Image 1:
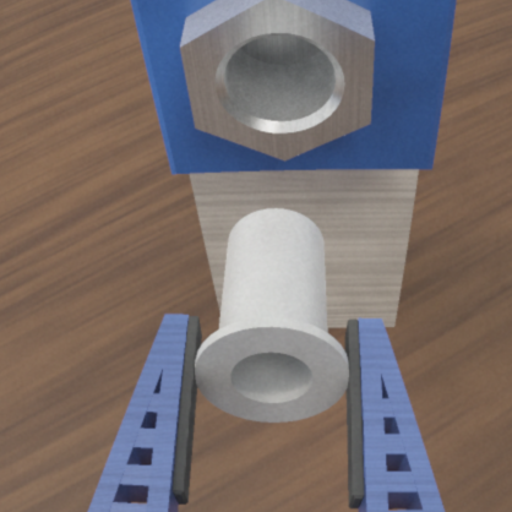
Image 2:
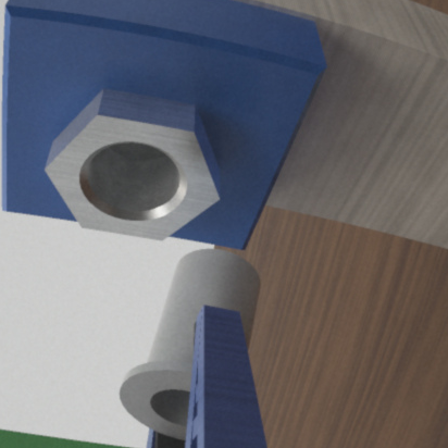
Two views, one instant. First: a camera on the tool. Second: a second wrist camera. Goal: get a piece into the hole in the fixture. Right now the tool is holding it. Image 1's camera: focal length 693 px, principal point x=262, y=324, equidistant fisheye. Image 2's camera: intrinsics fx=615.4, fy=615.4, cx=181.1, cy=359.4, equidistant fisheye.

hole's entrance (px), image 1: x=279, y=85
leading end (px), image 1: x=276, y=246
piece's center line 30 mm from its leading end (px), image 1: x=272, y=362
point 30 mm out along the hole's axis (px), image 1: x=276, y=193
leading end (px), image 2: x=217, y=279
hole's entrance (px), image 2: x=132, y=183
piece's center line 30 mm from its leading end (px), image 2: x=189, y=393
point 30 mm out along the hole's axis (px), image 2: x=119, y=279
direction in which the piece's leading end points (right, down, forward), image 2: [0.21, -0.81, 0.55]
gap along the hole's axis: 24.4 mm
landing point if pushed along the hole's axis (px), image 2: x=218, y=203
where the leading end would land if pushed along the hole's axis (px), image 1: x=278, y=160

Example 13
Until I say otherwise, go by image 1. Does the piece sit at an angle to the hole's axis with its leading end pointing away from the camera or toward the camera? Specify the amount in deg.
away, 10 deg

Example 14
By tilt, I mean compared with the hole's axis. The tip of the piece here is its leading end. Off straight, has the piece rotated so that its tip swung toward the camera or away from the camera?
Away from the camera

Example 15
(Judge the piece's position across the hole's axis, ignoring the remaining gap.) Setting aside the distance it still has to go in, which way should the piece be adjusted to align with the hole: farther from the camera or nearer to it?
Nearer
